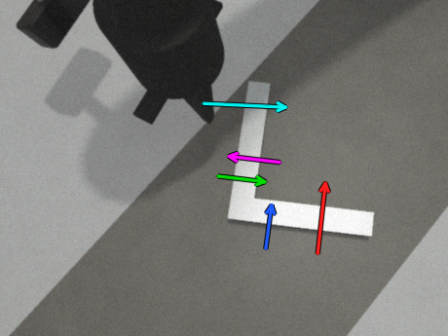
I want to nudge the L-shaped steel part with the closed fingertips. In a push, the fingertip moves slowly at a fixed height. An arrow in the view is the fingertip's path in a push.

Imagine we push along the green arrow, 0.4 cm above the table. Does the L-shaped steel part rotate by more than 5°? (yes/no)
no
